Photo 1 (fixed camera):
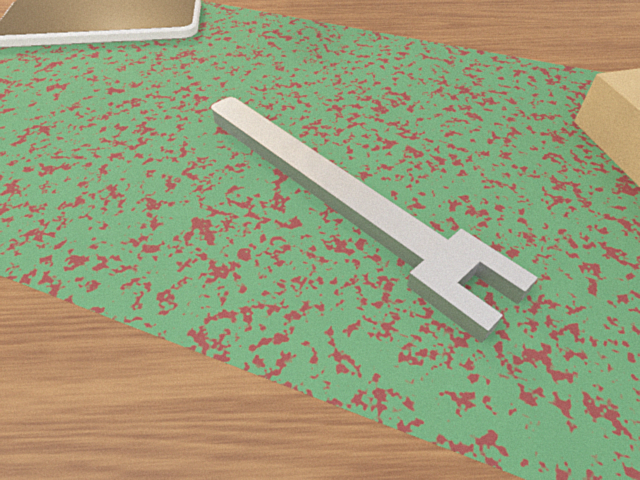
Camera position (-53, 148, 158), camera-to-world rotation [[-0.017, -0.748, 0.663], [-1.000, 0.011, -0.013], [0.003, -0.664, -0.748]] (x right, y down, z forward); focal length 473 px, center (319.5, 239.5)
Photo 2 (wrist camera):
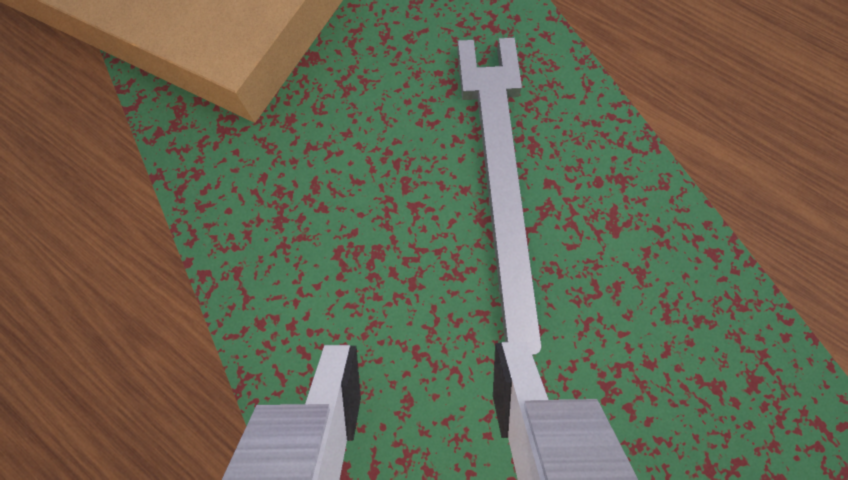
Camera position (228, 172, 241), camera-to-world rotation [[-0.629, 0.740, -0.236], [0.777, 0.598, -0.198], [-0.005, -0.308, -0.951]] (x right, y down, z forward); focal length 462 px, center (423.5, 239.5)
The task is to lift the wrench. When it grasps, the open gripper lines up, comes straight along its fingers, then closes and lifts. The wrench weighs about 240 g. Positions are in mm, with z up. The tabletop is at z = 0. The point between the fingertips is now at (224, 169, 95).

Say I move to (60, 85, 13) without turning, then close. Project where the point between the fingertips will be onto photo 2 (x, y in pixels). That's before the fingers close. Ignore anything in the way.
(490, 61)

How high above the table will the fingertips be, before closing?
13 mm

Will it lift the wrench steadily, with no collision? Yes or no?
Yes

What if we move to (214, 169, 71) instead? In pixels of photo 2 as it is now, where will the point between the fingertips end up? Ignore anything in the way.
(443, 351)

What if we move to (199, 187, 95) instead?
(522, 344)

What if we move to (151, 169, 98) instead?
(562, 194)

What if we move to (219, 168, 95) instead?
(434, 357)

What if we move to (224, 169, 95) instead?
(426, 370)

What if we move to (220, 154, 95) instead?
(397, 329)

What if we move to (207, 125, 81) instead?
(363, 255)
